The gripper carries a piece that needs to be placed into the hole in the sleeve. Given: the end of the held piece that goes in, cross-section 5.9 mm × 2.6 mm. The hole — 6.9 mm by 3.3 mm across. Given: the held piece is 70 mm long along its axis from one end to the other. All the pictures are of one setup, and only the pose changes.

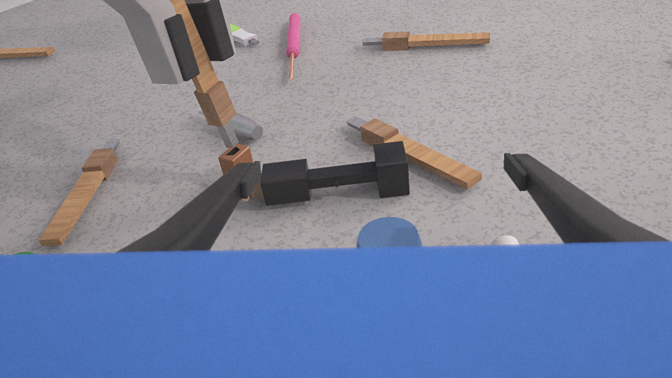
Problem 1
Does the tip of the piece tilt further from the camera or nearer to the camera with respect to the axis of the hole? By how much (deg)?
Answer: 0°
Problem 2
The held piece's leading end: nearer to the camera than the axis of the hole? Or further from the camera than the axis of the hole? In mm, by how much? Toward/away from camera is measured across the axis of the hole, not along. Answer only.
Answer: 1.2 mm nearer

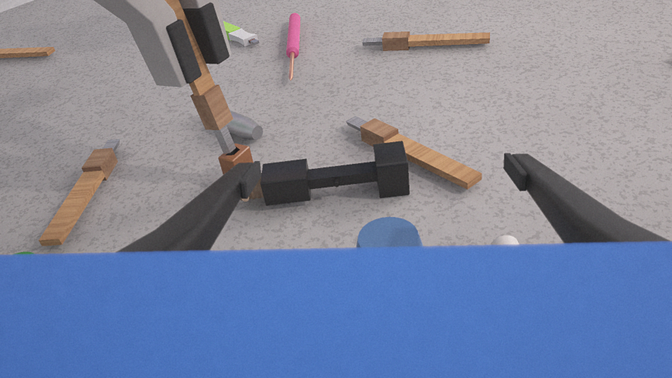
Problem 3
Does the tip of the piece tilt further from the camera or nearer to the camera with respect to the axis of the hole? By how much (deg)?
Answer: 7° nearer
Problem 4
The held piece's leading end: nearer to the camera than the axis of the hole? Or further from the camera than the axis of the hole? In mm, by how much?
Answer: 1.0 mm nearer

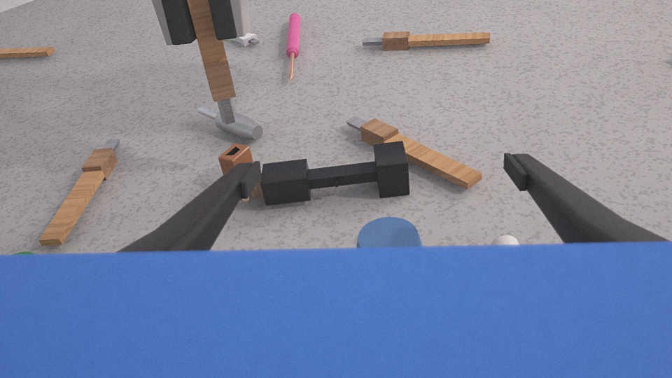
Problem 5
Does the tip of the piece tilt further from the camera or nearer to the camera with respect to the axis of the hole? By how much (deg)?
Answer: 1° nearer
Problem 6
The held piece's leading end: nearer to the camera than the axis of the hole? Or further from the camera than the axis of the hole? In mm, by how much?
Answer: 4.6 mm further

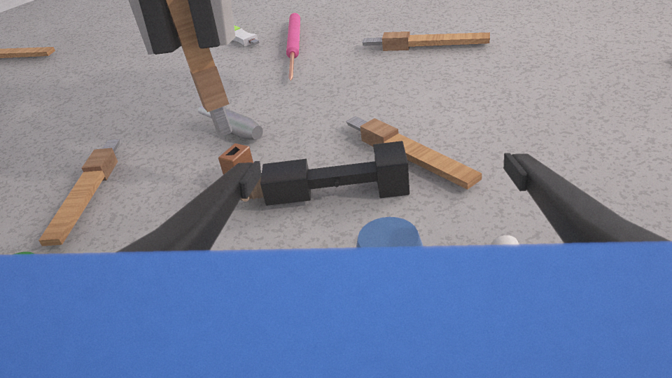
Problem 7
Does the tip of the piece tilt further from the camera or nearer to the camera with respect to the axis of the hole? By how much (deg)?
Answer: 8° nearer
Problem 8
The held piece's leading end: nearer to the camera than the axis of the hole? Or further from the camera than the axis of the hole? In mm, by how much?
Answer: 3.5 mm nearer

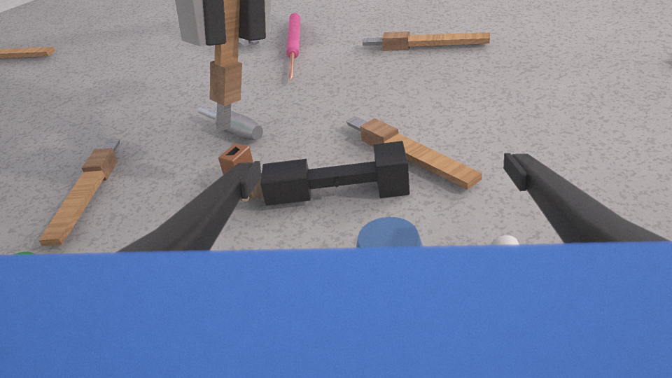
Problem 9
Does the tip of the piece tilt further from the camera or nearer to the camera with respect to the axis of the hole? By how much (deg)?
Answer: 0°
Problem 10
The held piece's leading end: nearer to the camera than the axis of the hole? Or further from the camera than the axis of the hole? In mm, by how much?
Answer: 1.0 mm nearer

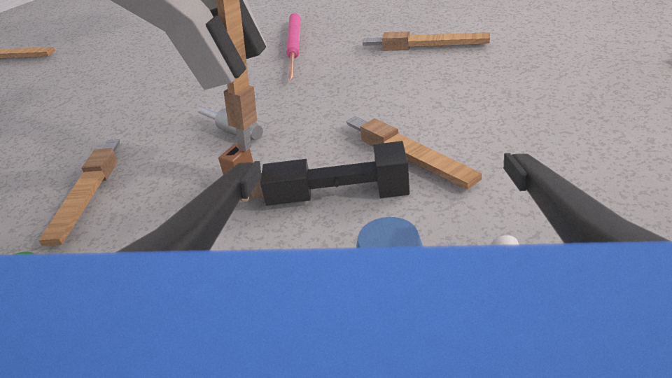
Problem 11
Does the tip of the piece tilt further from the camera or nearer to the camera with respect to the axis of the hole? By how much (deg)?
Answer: 2° further

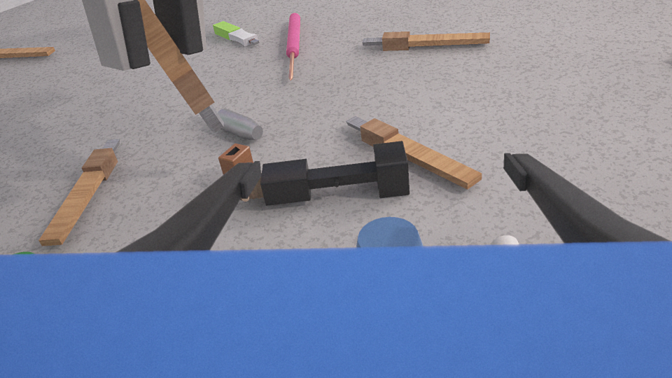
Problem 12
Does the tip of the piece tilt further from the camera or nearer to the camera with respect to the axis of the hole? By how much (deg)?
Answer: 0°
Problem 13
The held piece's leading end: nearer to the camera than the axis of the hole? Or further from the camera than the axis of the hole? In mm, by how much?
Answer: 2.1 mm further

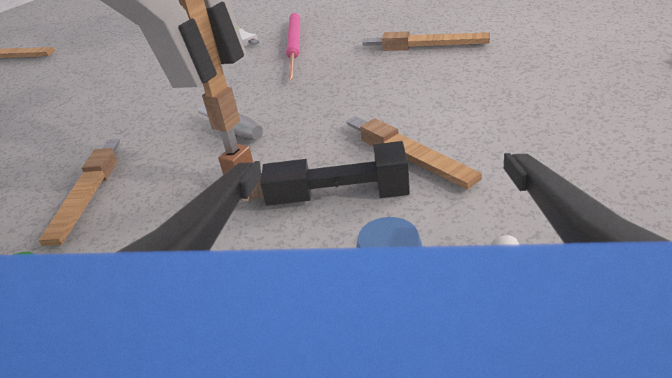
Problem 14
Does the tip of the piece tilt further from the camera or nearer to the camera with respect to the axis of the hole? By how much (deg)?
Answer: 0°
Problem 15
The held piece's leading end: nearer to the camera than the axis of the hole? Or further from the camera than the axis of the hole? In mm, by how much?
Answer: 0.0 mm
